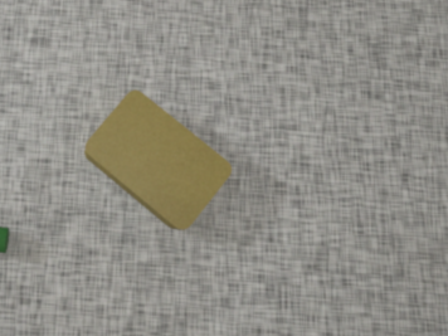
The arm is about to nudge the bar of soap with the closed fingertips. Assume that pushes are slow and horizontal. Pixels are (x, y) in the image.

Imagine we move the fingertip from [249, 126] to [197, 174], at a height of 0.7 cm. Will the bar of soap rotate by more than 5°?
Yes.
